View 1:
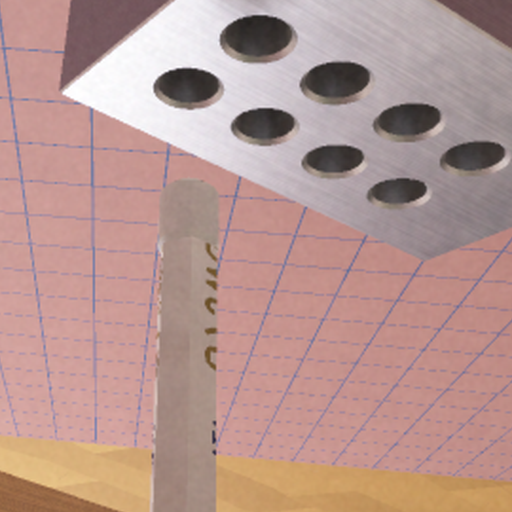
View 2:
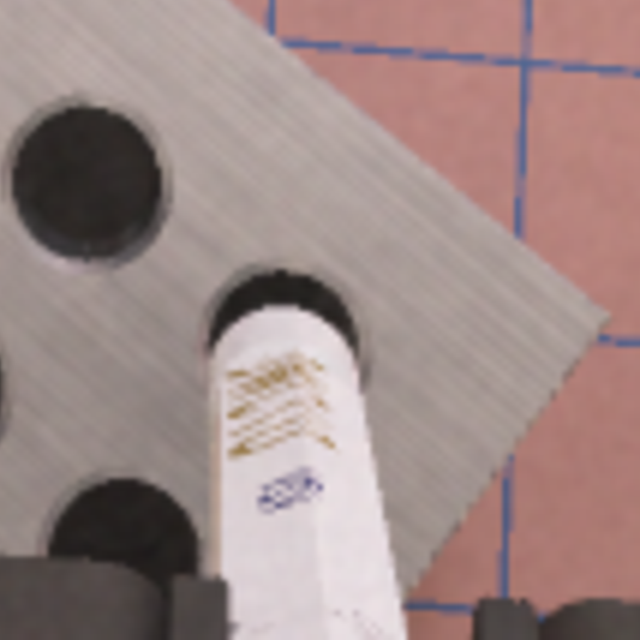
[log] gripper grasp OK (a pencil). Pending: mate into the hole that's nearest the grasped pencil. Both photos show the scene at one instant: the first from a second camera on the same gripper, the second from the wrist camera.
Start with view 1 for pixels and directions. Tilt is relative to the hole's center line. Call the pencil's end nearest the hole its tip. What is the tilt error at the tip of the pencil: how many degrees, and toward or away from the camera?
8.4° away from the camera
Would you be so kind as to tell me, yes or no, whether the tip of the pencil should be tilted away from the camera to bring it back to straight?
No
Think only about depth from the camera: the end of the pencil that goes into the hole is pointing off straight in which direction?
Away from the camera
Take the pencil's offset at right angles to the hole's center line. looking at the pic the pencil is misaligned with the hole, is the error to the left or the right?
to the right
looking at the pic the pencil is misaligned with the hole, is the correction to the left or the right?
to the left
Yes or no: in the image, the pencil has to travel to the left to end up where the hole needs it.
Yes
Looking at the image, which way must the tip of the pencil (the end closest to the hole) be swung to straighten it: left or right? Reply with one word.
right
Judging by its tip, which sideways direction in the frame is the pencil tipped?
Left
